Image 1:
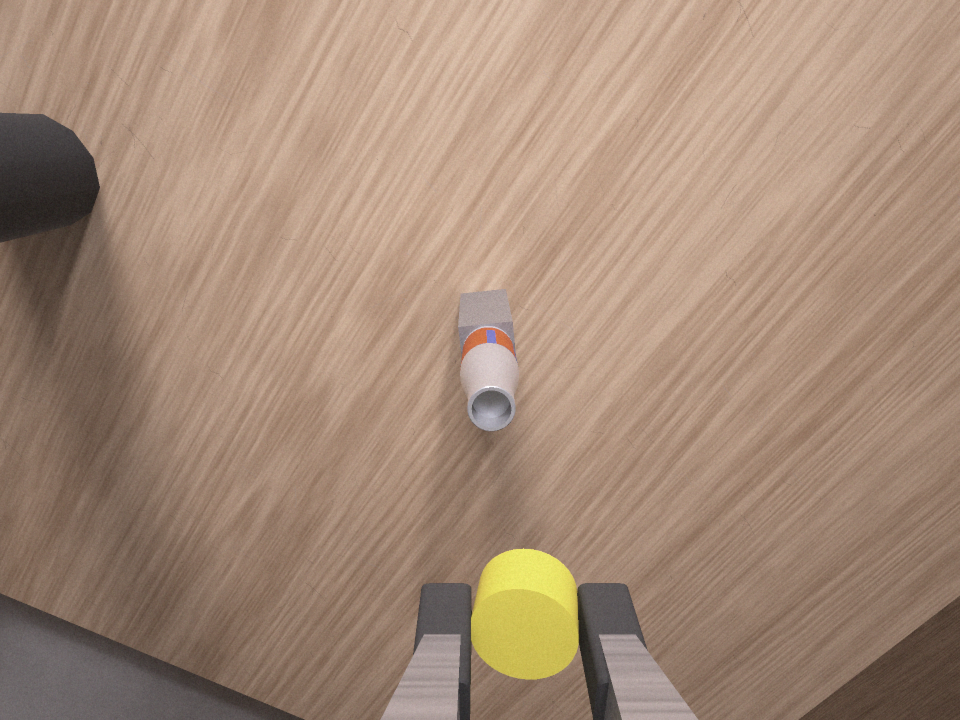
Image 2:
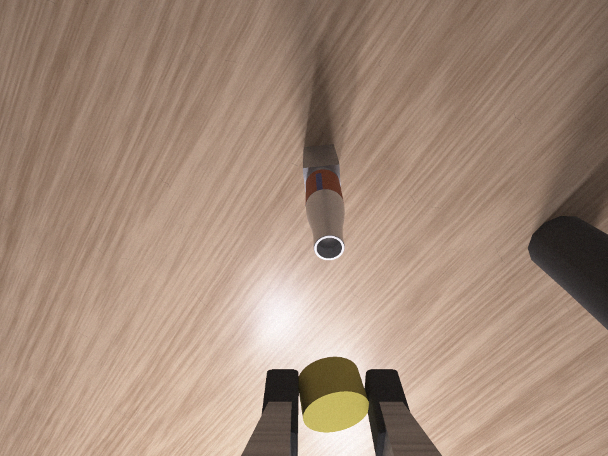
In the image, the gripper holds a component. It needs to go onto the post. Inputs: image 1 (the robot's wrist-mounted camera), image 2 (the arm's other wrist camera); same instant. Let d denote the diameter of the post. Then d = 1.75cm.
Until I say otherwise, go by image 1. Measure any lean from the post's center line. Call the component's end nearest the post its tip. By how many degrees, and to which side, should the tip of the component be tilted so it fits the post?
9° to the left
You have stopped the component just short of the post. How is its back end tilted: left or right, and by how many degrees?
Left, 9°
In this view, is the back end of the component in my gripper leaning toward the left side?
Yes
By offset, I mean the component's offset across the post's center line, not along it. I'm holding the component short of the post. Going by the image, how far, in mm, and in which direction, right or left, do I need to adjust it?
5.1 mm, left
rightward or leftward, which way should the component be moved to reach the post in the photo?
leftward
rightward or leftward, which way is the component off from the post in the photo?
rightward
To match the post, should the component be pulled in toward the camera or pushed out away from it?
Pulled in
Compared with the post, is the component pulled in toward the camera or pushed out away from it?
Pushed out
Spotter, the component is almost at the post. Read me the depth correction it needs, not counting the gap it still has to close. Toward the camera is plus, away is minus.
+9.4 mm
